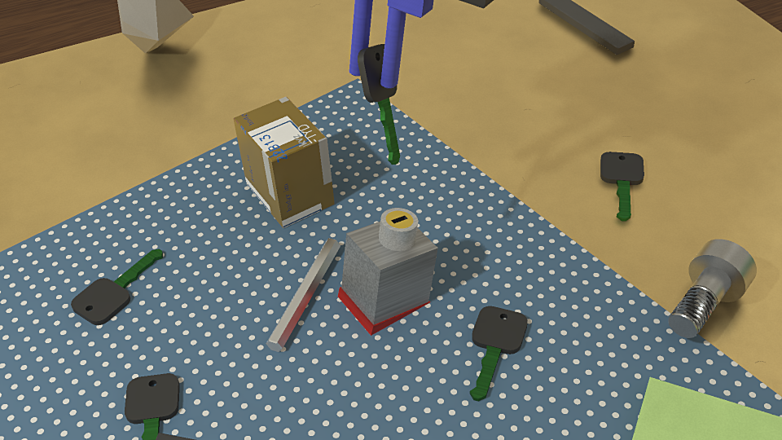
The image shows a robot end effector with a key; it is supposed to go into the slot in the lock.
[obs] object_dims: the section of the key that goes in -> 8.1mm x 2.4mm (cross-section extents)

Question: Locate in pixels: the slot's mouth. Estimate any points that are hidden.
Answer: [399, 219]
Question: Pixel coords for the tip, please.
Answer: [395, 164]
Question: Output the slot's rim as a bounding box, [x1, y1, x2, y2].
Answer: [390, 215, 408, 223]
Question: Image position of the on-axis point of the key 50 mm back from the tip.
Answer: [375, 62]
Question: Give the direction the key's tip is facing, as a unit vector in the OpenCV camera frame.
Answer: [0.19, 0.95, 0.24]
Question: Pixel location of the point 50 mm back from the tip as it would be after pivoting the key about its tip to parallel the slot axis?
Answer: [406, 75]
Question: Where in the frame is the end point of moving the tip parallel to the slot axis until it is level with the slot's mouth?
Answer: [389, 210]
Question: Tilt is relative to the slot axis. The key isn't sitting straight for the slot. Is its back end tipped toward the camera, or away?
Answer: Away
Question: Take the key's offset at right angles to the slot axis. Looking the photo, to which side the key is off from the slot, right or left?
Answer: Left
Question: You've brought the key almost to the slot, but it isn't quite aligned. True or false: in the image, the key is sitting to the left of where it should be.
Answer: True
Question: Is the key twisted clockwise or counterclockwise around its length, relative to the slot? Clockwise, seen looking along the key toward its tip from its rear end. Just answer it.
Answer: Counterclockwise
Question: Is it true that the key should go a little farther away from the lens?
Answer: No
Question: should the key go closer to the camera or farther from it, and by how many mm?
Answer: closer to the camera, 6 mm
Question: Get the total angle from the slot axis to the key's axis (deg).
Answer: 30°
